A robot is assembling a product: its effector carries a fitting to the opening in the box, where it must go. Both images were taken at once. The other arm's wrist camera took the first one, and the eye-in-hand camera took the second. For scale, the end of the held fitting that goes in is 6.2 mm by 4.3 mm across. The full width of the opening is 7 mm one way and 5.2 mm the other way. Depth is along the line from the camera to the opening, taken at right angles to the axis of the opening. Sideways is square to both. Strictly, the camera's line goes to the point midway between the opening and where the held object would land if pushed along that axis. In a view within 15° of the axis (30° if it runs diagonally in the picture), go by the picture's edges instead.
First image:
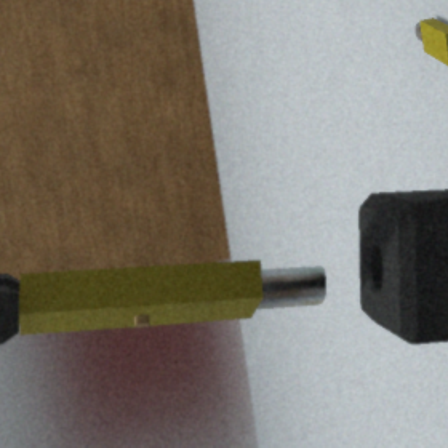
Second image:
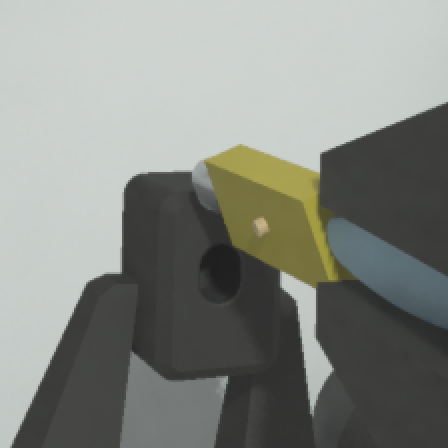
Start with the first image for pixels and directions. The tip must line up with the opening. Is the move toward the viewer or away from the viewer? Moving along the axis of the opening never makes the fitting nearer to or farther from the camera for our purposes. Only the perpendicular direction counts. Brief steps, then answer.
The first image: tip at (322, 285), opening at (375, 267)
The second image: tip at (211, 183), opening at (221, 274)
Let g be the gap along the axis, d the offset away from the first image's camera, and s the offset downward in the first image
s ≈ 1.6 mm
In the first image it looks 6.7 mm out along the axis: 0.97 g + 0.23 d = 6.7
In the second image it looks -8.2 mm across the axis (down is positive): -0.78 d + 0.63 s = -8.2
Solving: g = 4.1 mm, d = 11.8 mm
So: toward

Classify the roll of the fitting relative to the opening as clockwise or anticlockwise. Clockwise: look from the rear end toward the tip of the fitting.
anticlockwise

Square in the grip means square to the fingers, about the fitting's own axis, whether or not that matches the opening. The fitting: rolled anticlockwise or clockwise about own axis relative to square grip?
anticlockwise

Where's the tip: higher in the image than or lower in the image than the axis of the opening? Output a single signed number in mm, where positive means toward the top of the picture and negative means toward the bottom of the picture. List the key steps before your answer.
Tip at (322, 285), opening at (375, 267)
Gap along the axis ≈ 4.0 mm
Pushed straight in, it lands at (353, 283)
Its miss has a component of 13.7 px toward the bottom of the picture
Scale that way ≈ 8.44 px/mm
Offset = 13.7 / 8.44 = 1.6 mm
So: -1.6

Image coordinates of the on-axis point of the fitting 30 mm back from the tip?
(68, 301)

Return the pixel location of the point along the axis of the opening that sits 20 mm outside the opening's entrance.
(201, 279)

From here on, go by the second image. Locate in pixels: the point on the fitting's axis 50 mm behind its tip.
(410, 272)

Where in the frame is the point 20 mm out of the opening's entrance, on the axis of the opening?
(286, 313)

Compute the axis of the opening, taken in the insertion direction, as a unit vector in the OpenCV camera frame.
[-0.42, -0.01, 0.91]

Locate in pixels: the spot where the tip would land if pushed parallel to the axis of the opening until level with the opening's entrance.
(199, 177)
